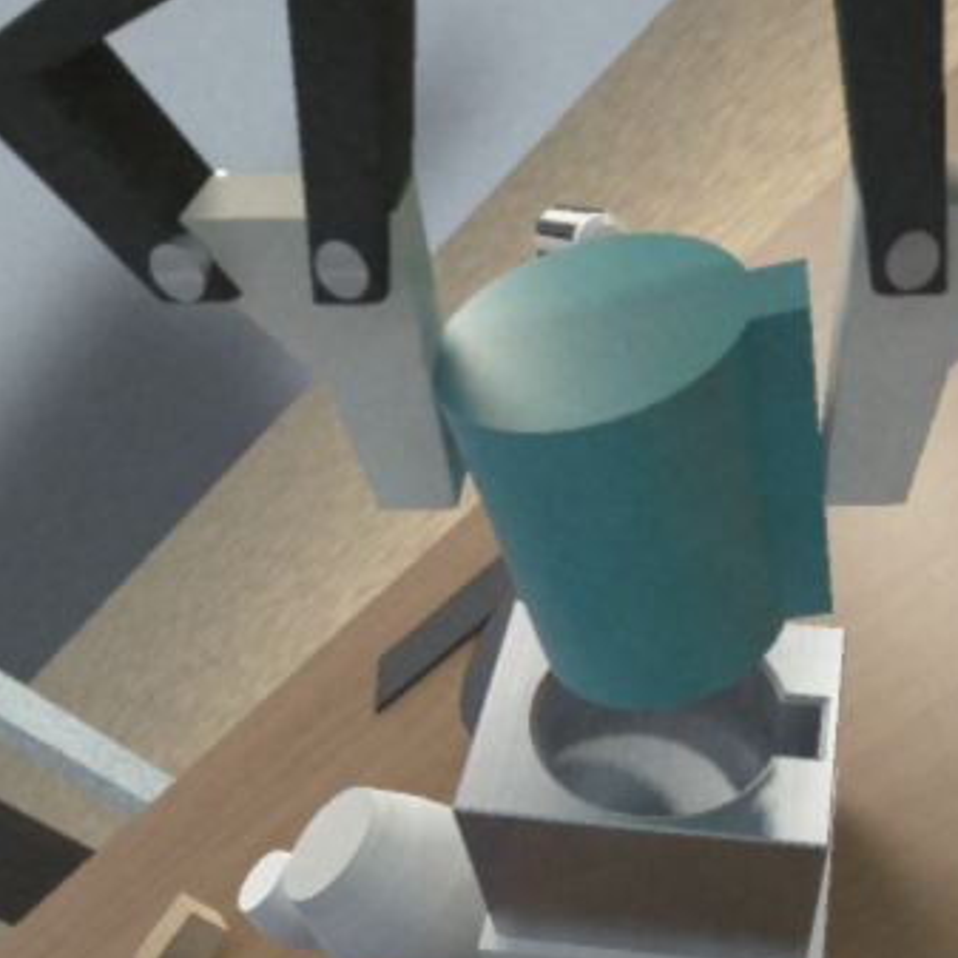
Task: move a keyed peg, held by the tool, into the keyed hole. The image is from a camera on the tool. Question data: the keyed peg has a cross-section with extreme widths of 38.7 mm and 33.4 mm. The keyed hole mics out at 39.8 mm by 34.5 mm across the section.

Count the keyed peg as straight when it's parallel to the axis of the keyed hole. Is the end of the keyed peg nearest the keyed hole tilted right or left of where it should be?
right

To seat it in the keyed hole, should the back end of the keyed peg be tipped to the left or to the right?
right

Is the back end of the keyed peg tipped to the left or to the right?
left

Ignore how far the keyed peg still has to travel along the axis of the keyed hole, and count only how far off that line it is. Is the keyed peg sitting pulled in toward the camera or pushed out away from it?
Pushed out away from the camera, 6.5 mm.

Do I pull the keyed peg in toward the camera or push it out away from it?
Pull it in toward the camera, 6.5 mm.

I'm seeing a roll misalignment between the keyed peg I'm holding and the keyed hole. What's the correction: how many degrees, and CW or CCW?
7° CW

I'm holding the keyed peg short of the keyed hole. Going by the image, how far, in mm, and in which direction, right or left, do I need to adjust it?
1.2 mm, left

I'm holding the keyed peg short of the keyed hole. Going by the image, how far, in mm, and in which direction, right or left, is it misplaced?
1.2 mm, right

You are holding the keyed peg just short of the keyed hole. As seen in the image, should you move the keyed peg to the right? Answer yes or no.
No
